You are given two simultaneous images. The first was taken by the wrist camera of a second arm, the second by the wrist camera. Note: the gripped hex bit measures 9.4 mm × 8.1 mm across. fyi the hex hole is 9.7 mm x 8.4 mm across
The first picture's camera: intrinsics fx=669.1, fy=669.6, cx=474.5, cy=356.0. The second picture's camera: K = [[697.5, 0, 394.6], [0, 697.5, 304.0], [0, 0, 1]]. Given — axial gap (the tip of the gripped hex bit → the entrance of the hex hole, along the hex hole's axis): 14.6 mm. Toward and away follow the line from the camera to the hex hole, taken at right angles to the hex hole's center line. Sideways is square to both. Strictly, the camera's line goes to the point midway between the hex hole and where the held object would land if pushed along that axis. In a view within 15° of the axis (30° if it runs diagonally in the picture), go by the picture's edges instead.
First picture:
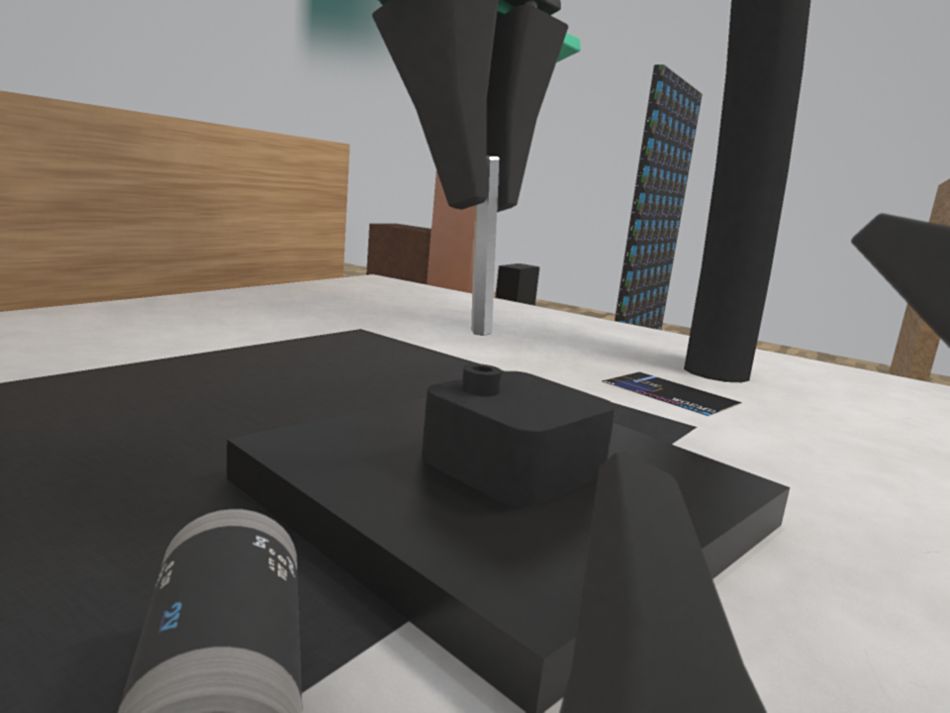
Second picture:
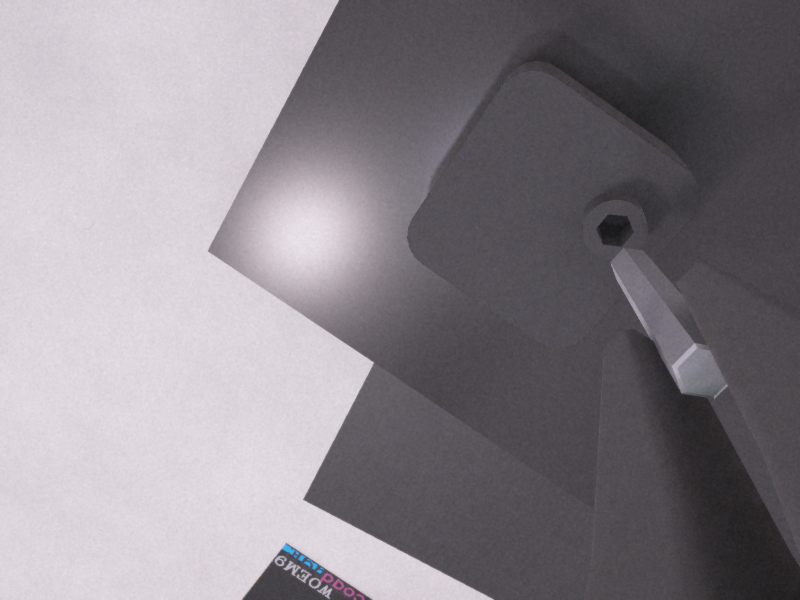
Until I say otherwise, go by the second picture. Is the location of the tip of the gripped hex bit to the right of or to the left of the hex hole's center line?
right

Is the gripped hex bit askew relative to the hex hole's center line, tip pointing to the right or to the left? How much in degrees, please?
5 degrees left

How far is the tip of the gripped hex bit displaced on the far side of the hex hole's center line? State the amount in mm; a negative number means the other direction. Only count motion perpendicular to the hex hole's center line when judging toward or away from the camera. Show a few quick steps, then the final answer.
The second picture: tip at [629, 264], hex hole at [614, 230]
The first picture: tip at [481, 332], hex hole at [482, 369]
Let g be the gap along the axis, d the offset away from the second picture's camera, and s the offset to the right in the second picture
s ≈ 1.3 mm
In the second picture it looks 9.0 mm out along the axis: 0.3 g + 0.95 d - 0.01 s = 9.0
In the first picture it looks 15.3 mm out along the axis: 0.96 g + 0.26 d - 0.05 s = 15.3
Solving: g = 14.7 mm, d = 4.8 mm
Answer: 4.8

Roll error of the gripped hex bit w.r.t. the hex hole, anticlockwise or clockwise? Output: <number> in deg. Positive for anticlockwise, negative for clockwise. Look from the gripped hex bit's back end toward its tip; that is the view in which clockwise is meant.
-3

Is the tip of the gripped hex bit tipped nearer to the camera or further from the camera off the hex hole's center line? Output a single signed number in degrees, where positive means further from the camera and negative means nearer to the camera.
6

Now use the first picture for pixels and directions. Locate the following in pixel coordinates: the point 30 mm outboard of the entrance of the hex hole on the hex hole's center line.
[490, 299]

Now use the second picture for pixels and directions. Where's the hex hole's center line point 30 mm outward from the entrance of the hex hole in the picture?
[624, 269]

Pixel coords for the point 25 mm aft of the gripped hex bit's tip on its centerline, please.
[647, 290]

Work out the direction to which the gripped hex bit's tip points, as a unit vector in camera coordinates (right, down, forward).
[0.16, -0.27, 0.95]

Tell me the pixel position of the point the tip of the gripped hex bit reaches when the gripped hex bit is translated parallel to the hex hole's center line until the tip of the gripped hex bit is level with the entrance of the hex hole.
[624, 246]

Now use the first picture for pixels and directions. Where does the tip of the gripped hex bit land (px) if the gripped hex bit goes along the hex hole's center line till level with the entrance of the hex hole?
[478, 365]
